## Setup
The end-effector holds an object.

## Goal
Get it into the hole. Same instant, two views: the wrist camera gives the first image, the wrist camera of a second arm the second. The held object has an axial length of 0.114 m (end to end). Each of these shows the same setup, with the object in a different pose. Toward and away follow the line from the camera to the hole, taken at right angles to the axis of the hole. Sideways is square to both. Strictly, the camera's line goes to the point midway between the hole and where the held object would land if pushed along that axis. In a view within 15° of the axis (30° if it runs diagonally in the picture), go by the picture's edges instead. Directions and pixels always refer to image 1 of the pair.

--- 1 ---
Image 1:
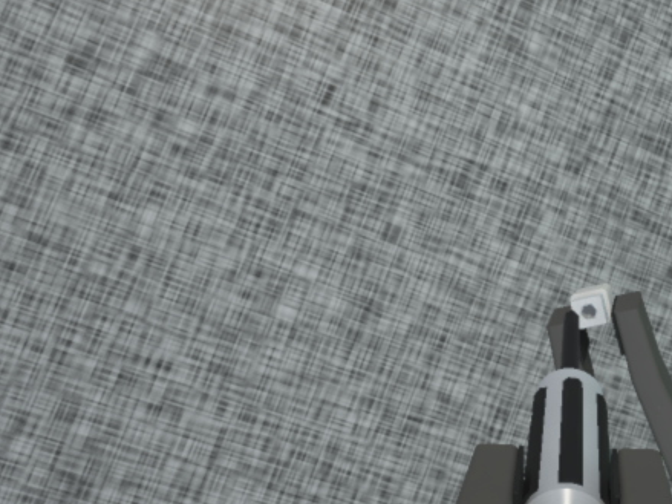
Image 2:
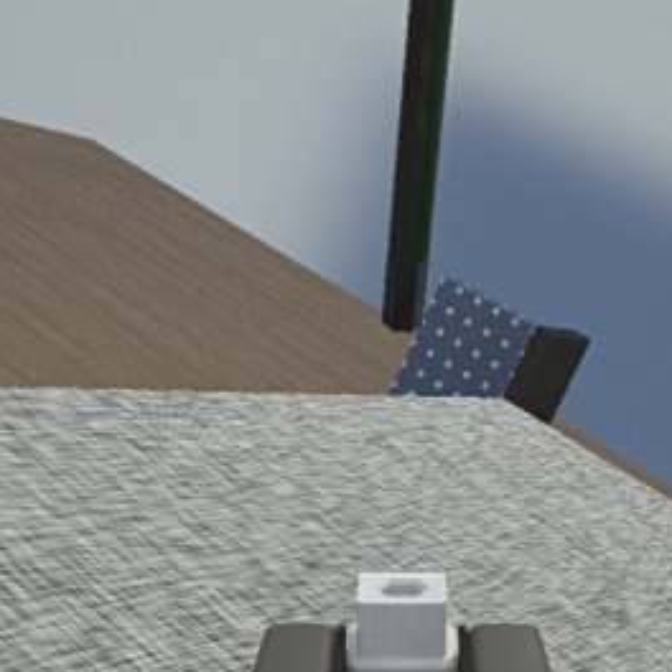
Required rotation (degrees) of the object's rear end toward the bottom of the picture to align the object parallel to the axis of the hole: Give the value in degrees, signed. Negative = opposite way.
-13

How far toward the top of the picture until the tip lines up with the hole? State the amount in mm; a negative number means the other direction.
-4.4
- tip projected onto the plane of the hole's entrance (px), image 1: x=585, y=300

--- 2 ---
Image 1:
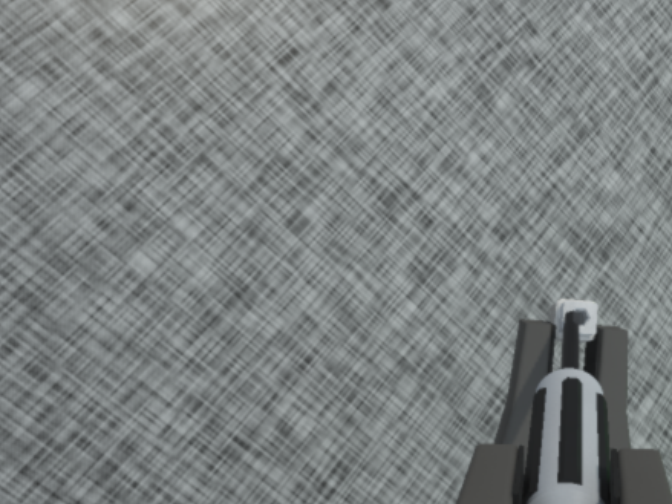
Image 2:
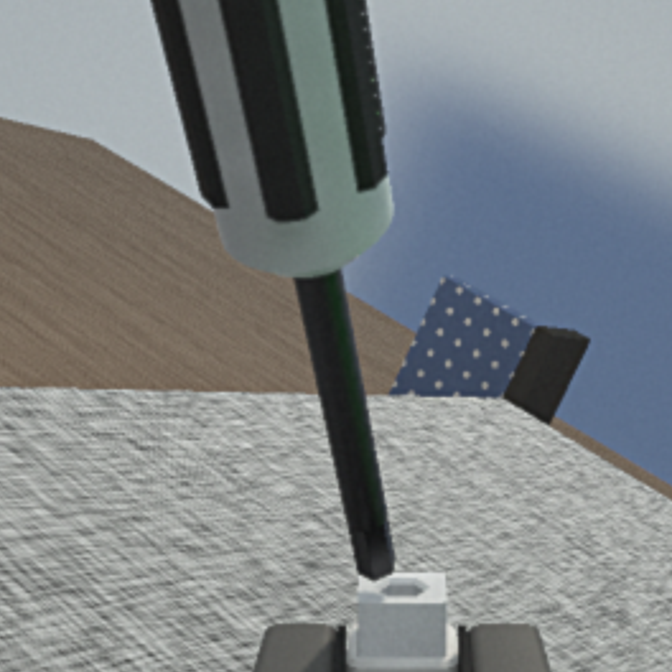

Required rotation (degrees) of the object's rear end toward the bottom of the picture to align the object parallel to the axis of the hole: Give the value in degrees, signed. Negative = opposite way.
-28

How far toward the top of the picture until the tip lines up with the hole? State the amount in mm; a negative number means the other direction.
0.2
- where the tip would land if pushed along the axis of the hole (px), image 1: x=570, y=317

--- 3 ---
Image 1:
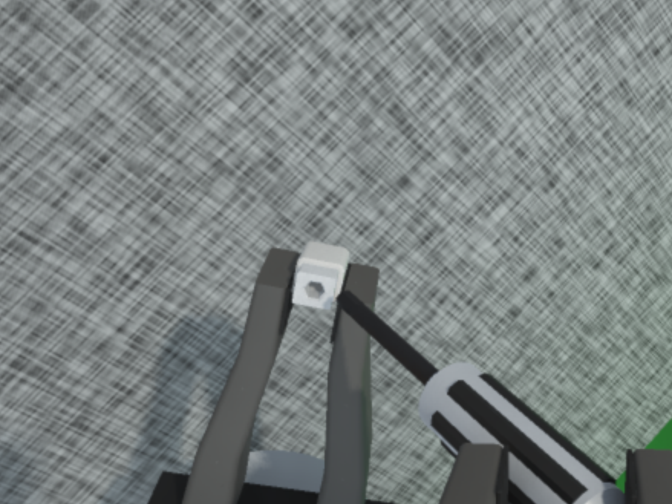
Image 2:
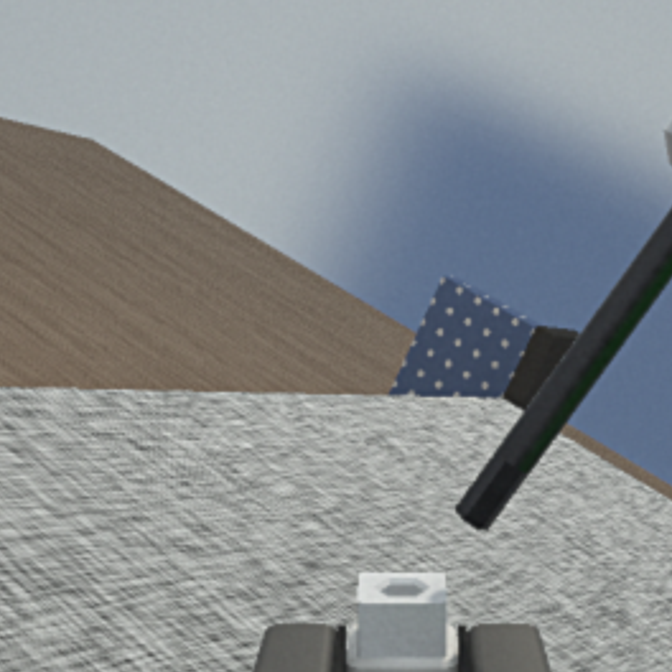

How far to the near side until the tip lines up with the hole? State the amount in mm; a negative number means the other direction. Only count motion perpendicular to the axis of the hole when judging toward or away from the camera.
-4.2
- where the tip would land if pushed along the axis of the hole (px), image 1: x=346, y=287

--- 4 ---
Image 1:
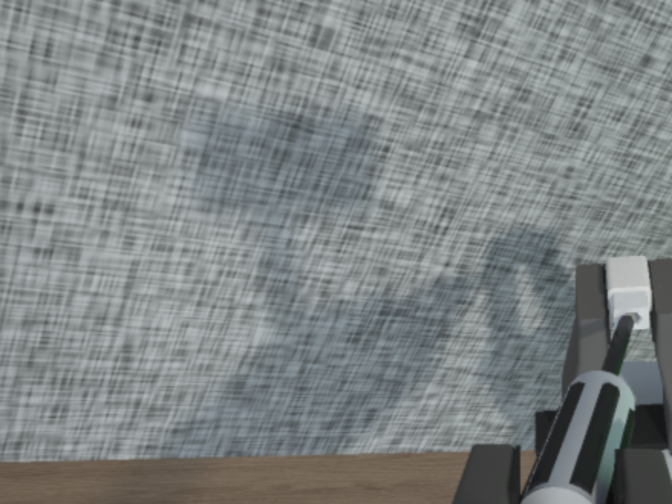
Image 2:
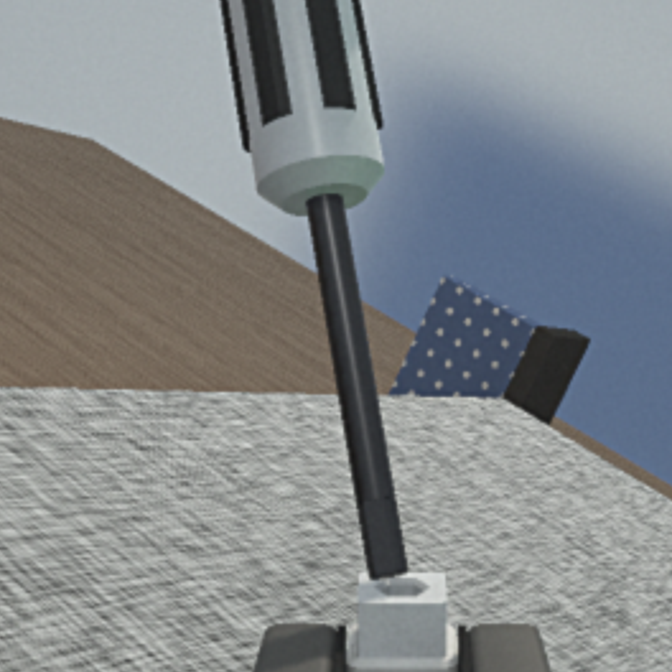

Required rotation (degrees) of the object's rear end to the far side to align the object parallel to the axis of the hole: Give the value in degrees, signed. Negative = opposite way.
26

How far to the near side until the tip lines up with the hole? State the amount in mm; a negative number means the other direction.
-0.5
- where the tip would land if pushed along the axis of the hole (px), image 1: x=626, y=318
